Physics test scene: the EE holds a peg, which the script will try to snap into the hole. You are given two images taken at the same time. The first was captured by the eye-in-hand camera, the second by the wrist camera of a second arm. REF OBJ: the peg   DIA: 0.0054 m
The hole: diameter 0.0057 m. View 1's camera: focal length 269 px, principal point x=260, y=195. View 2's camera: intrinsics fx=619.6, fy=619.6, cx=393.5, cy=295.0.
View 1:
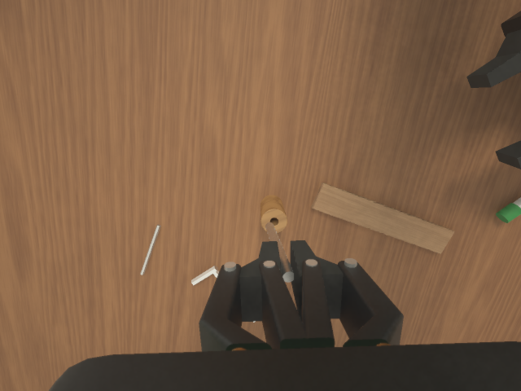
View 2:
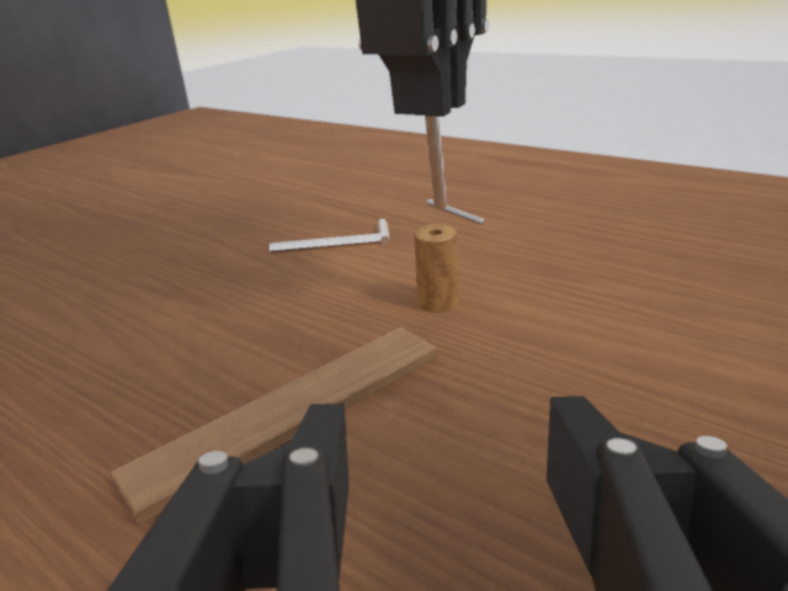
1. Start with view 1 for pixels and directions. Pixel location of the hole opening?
x=274, y=221

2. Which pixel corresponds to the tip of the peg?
x=269, y=226

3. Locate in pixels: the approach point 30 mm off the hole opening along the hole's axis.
x=277, y=241

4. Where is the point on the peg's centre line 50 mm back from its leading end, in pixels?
x=286, y=270

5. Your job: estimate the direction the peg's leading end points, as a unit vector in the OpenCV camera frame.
[-0.12, -0.30, 0.95]

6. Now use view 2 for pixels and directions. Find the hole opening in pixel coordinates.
x=435, y=232

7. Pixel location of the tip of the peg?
x=440, y=206

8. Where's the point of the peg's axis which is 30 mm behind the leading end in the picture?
x=433, y=136

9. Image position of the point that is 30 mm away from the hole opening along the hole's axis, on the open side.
x=432, y=161

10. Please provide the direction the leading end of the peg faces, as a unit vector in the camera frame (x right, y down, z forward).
[0.13, 0.82, 0.55]

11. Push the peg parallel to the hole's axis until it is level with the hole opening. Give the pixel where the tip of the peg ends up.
x=441, y=229

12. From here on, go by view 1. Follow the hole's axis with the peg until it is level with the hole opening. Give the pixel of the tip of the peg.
x=268, y=220

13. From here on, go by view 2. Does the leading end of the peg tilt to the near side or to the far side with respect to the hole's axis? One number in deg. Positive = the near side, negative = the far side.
-5

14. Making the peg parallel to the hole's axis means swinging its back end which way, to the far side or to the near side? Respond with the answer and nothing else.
far side

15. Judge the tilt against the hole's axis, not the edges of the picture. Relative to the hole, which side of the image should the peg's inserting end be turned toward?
Left

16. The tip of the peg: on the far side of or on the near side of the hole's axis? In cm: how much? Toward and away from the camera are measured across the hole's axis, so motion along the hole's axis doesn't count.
far side, 0.3 cm

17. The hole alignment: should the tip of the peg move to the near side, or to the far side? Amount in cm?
near side, 0.3 cm

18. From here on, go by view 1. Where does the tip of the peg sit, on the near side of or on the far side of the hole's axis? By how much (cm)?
near side, 0.2 cm
